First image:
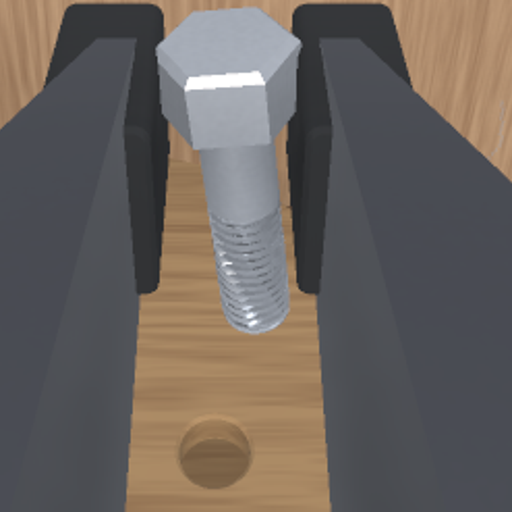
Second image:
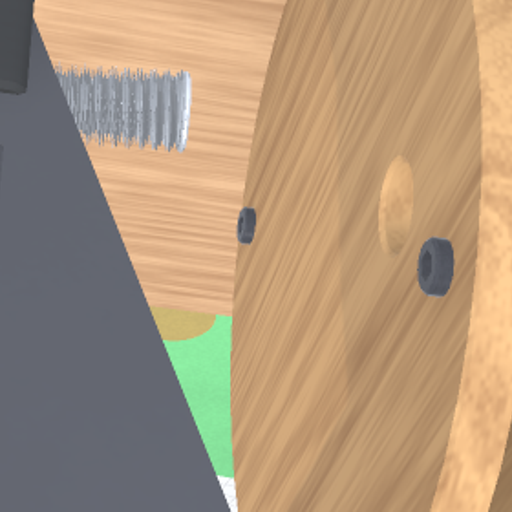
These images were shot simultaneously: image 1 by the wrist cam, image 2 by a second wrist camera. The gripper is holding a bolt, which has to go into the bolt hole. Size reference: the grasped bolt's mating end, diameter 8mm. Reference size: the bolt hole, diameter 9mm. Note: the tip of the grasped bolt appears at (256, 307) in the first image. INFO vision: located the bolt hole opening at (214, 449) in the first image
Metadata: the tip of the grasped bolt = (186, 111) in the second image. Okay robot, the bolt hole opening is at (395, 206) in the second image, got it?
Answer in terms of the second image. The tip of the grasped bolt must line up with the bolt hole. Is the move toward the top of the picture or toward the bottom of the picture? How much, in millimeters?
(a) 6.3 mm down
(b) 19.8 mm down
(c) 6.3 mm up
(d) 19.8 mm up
a
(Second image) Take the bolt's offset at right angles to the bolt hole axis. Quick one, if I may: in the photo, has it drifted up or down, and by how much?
Up, 6.3 mm
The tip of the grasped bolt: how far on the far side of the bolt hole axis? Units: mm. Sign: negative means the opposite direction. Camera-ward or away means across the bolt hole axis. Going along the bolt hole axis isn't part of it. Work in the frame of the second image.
-1.0
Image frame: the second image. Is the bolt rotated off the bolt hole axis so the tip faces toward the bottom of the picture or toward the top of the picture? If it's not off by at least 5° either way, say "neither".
neither
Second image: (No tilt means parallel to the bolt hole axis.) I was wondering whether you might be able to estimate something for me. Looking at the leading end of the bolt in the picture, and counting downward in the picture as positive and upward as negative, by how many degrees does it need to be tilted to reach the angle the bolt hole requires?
+3°
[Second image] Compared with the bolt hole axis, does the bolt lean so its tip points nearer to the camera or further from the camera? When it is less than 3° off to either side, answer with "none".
nearer
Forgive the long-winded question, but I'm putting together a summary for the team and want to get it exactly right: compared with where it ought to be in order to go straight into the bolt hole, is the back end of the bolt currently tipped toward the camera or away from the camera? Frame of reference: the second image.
Away
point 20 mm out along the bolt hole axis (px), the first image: (213, 347)
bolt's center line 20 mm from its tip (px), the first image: (240, 178)
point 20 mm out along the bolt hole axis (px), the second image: (194, 180)
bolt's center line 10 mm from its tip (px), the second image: (80, 104)
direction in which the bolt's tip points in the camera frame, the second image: [1.00, 0.08, 0.06]
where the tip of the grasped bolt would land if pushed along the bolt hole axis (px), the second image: (406, 141)
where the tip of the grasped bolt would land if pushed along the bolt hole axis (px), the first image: (253, 419)
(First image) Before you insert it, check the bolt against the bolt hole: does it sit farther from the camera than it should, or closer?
Farther
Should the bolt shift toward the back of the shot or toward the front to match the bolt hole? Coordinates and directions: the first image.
Toward the front
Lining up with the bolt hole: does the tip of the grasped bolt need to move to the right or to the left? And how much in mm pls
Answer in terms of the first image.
left, 4.9 mm
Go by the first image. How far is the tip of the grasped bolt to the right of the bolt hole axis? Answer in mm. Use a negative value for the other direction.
4.9
